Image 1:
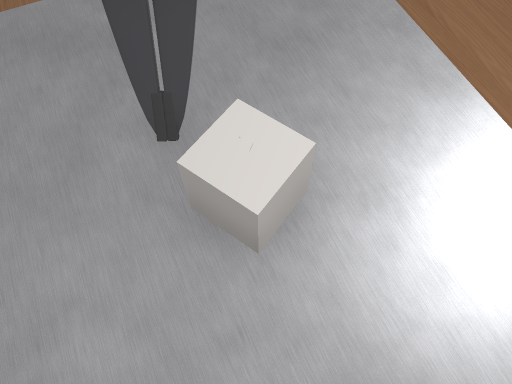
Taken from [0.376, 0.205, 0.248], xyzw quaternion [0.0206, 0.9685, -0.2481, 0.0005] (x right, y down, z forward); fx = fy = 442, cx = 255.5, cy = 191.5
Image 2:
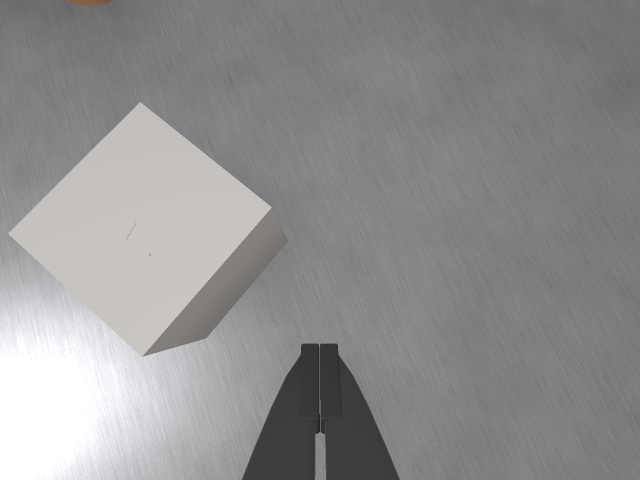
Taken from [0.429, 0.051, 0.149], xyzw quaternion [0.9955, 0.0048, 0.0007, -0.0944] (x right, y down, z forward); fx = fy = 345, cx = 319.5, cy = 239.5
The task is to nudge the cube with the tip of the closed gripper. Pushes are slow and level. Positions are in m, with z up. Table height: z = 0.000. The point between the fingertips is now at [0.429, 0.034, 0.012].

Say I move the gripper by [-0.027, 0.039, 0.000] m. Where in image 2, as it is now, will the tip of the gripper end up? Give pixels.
[252, 248]

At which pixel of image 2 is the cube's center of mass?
[178, 238]

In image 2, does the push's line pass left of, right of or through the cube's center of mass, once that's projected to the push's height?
Right of it

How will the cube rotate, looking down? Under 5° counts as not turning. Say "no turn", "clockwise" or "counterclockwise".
counterclockwise
